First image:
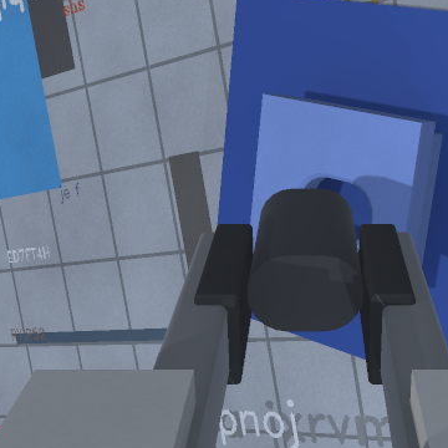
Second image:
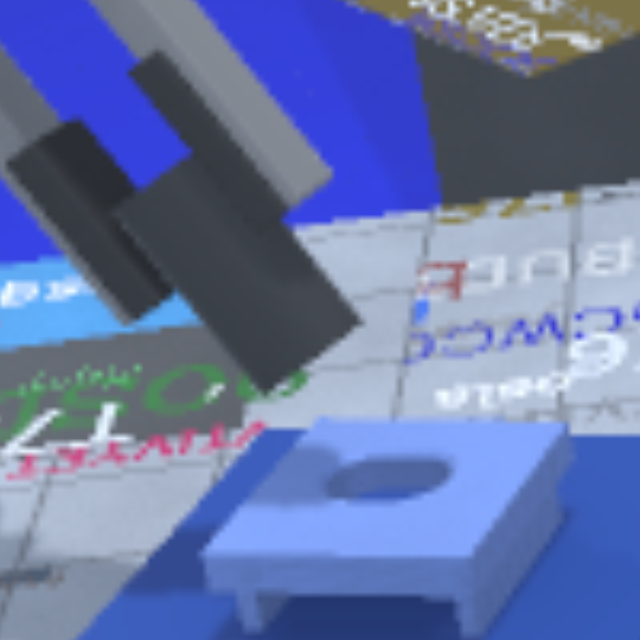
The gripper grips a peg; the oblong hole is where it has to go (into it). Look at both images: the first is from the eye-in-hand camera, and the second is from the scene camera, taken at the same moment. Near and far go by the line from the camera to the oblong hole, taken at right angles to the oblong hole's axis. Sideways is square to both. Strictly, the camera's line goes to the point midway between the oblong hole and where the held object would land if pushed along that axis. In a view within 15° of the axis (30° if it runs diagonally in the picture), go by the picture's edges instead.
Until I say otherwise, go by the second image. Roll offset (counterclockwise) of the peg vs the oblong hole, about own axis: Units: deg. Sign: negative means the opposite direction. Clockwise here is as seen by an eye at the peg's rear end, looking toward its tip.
5
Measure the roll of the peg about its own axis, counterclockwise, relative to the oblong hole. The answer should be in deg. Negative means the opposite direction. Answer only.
5
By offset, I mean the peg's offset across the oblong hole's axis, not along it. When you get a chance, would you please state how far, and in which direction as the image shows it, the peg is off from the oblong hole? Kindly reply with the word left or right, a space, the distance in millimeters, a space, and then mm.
left 7 mm
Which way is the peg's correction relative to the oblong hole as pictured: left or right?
Right
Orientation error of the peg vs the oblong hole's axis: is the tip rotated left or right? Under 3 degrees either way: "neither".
right
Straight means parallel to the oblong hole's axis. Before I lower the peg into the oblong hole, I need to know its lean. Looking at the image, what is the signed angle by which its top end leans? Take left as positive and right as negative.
26°
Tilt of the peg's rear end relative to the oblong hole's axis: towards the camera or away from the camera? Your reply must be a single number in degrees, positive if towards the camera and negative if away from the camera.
-24
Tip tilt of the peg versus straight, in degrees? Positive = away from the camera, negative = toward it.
-24°
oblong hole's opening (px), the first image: [332, 210]
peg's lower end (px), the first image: [306, 220]
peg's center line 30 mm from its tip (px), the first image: [305, 280]
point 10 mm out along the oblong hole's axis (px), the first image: [307, 216]
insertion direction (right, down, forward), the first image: [0.55, -0.16, 0.82]
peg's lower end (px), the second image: [313, 358]
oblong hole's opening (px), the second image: [387, 474]
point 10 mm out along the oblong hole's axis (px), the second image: [376, 417]
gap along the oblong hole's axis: 22 mm
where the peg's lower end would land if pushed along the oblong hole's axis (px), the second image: [337, 480]
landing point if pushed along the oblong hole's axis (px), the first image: [360, 207]
